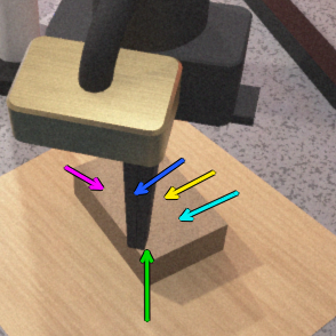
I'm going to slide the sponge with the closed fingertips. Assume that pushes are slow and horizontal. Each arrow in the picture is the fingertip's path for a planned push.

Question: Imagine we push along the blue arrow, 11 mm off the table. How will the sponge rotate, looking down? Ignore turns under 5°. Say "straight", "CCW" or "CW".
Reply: CCW

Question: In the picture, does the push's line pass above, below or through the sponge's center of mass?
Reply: Above it

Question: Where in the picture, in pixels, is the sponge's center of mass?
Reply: (146, 208)

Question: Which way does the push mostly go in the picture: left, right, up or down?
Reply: left

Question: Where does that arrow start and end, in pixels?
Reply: From (182, 160) to (136, 192)
